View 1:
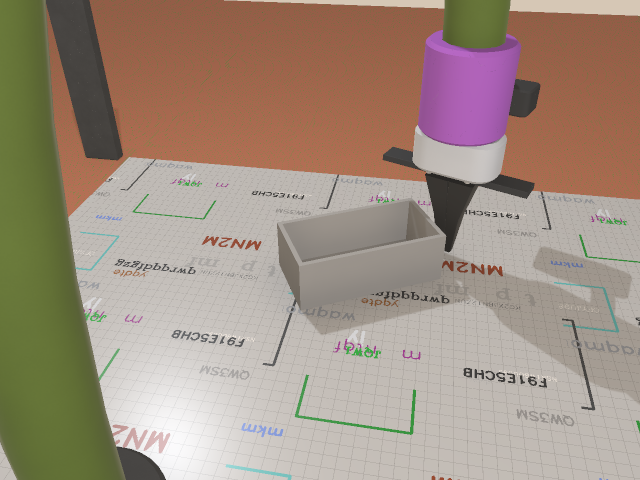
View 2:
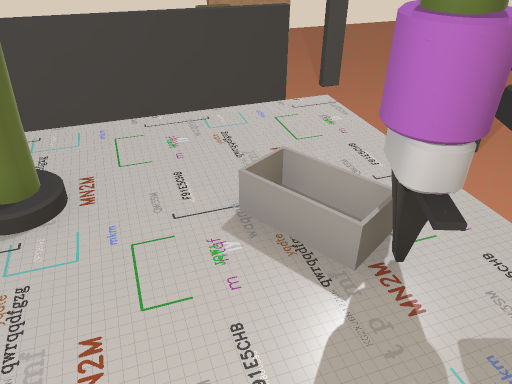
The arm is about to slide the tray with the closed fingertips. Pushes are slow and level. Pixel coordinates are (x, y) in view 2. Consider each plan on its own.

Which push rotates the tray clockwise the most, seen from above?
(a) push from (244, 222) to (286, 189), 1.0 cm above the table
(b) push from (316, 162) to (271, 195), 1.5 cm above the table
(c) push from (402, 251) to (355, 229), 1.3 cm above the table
(a)

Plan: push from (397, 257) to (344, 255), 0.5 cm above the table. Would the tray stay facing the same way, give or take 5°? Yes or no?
No

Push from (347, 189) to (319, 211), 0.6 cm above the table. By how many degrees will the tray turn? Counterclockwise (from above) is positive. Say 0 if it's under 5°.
0

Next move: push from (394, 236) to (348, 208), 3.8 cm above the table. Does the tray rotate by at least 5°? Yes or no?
No

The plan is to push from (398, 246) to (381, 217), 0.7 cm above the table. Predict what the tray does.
It slides, and turns counterclockwise by about 20° (seen from above).

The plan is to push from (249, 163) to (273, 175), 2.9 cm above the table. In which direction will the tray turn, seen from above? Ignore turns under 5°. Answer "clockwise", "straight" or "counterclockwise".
straight
